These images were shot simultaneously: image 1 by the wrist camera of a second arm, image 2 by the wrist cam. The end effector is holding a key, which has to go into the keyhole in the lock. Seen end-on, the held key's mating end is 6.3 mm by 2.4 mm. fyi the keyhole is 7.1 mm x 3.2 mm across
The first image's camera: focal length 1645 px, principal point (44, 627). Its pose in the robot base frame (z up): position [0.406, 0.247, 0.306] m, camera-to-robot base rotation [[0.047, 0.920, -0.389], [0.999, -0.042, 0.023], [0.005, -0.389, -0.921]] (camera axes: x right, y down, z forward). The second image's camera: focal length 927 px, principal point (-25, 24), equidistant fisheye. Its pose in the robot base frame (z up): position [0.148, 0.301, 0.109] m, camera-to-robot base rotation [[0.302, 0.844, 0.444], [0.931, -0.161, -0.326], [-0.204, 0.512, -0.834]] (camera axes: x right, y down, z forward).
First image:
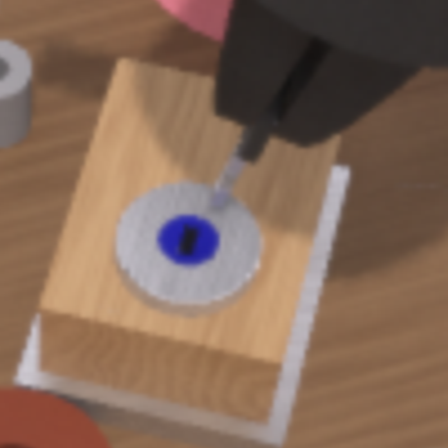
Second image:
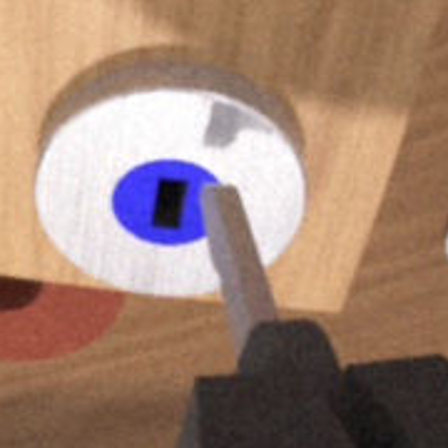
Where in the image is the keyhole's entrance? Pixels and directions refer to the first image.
(188, 240)

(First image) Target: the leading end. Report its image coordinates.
(216, 201)

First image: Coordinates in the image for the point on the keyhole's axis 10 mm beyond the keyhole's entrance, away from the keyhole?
(193, 208)

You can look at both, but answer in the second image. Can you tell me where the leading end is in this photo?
(212, 190)

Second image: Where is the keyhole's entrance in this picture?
(169, 203)

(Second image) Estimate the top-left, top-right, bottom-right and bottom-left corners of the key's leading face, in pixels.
(202, 183), (226, 182), (223, 197), (199, 198)

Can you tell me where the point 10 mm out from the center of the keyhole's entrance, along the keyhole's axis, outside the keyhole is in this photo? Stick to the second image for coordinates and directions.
(164, 272)

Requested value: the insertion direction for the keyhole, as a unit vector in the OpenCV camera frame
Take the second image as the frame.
[0.20, -0.51, 0.83]

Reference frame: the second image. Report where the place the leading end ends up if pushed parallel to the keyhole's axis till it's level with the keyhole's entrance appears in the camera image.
(213, 157)

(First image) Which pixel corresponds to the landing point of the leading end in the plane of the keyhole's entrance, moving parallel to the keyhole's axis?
(213, 217)

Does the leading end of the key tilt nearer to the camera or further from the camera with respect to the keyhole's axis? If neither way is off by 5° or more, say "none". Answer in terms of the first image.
none

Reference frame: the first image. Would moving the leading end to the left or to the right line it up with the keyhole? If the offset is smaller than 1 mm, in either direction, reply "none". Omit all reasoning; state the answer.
left

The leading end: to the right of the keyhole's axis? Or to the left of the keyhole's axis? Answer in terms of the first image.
right

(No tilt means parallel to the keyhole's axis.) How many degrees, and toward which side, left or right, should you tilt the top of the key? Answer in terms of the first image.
12 degrees, left

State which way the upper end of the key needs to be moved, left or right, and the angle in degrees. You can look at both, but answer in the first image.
Left, 12 degrees

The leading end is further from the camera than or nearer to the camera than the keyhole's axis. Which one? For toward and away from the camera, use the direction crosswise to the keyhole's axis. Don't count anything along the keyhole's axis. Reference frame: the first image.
further

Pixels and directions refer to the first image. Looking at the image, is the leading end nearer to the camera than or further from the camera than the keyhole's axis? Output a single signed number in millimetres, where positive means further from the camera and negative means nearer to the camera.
6
